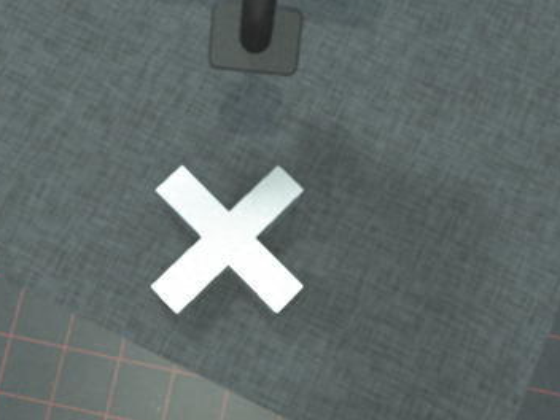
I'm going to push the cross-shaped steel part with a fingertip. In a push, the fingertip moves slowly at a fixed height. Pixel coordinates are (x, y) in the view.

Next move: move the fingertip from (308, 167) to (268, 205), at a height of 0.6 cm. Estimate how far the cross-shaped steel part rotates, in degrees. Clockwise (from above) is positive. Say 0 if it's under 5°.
0
